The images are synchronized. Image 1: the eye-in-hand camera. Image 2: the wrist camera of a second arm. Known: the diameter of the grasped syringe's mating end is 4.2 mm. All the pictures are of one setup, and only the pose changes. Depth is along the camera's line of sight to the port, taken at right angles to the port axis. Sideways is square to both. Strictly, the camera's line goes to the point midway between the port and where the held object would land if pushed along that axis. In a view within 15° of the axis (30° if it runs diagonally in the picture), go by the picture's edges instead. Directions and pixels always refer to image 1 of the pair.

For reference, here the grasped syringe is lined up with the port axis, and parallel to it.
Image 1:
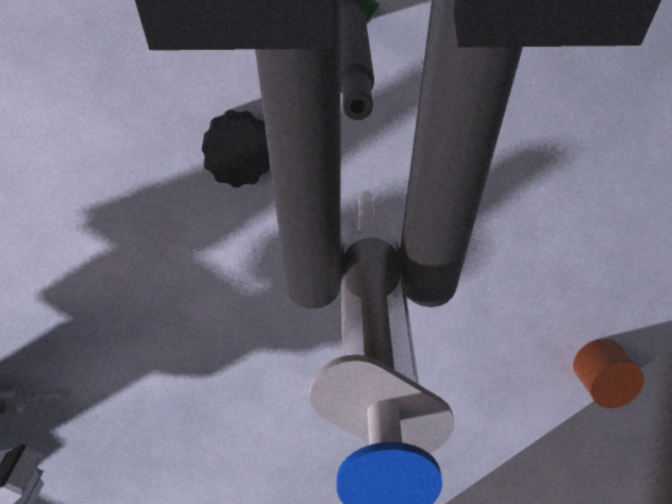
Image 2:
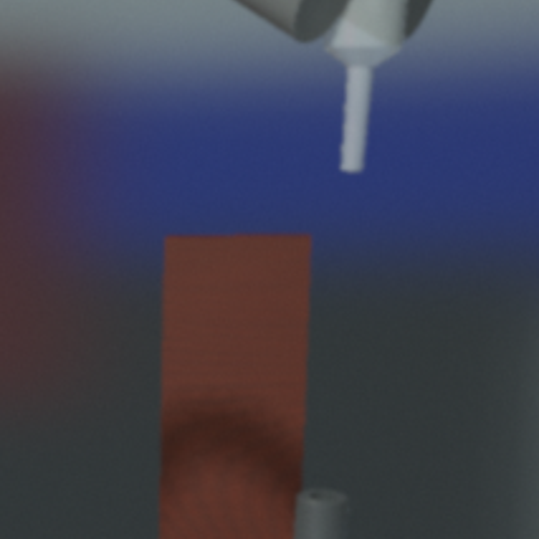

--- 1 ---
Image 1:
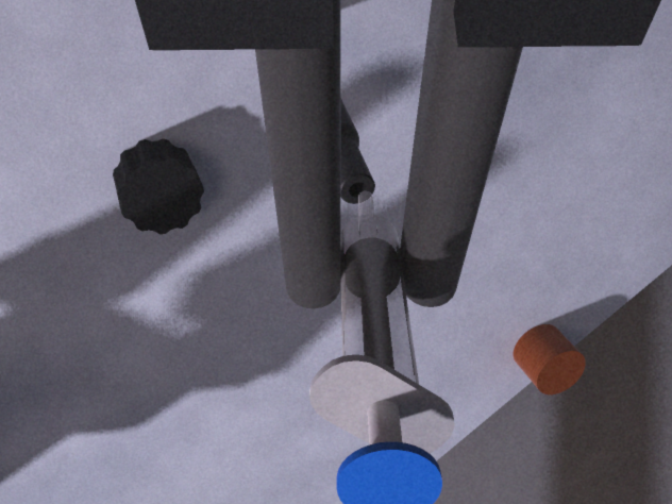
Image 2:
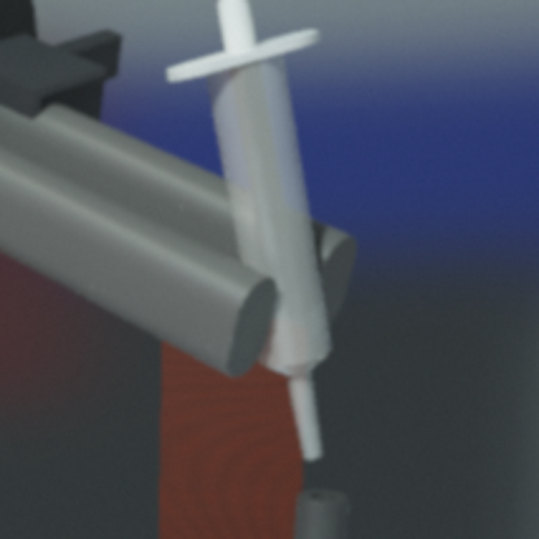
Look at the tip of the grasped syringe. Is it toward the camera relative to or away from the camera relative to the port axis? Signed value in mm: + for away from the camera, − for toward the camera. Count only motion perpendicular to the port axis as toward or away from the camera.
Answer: -2.7
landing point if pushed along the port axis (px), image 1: (357, 180)

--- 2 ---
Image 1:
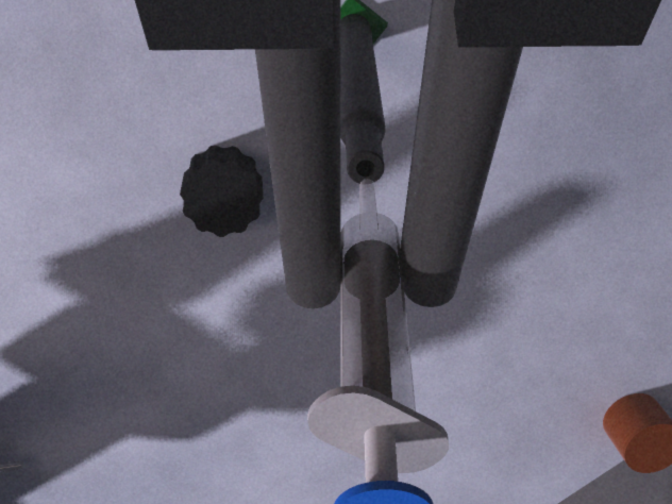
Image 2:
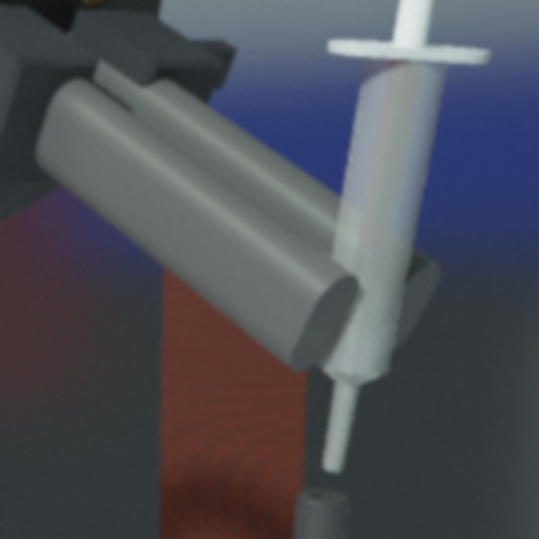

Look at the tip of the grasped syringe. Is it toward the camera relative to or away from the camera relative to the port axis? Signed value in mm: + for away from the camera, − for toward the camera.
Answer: 1.4
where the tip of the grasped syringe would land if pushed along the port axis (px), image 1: (366, 173)

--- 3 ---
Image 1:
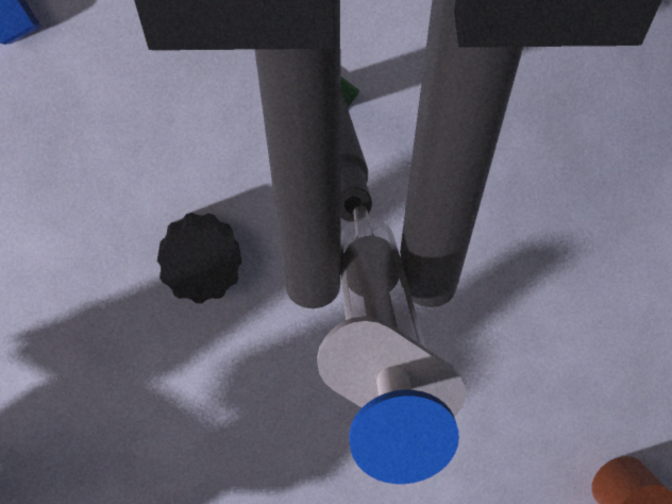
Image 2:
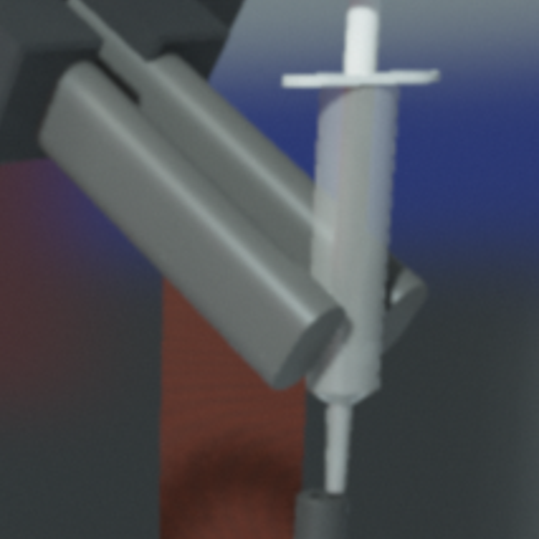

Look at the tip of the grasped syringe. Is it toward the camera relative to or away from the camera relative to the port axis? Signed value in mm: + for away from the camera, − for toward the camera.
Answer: 1.7
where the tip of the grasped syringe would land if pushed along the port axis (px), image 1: (360, 210)

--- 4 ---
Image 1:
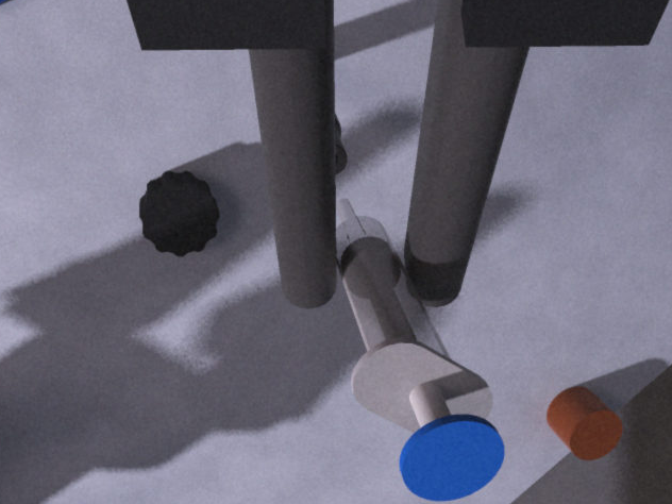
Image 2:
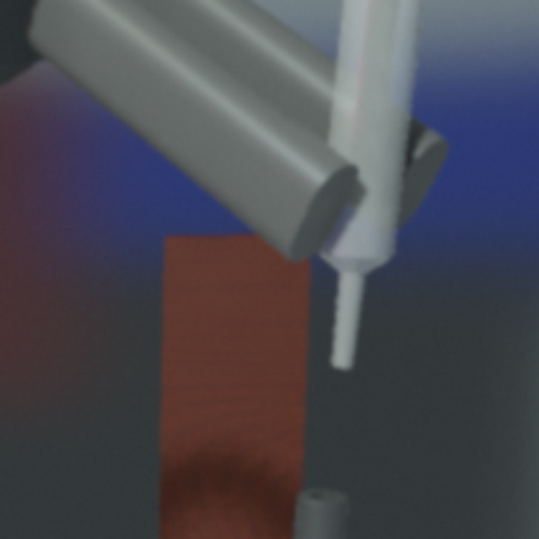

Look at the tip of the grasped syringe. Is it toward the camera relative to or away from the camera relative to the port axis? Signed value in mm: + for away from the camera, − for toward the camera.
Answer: 1.6
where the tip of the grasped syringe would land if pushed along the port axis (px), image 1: (330, 166)

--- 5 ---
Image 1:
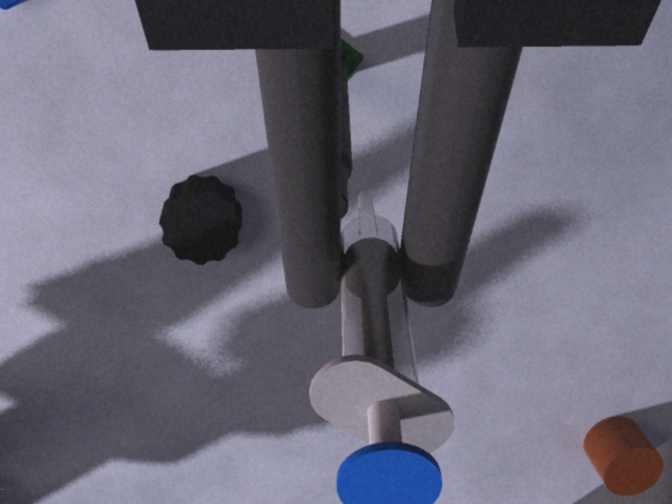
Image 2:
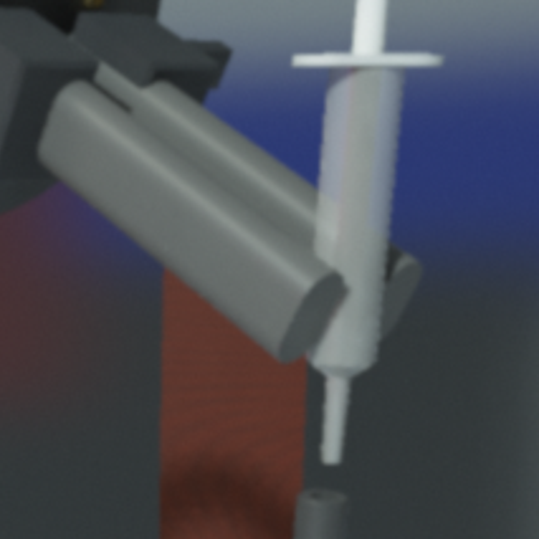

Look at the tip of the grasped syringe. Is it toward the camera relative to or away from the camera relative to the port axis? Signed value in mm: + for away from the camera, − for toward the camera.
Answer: -4.6
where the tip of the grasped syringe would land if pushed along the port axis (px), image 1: (364, 189)
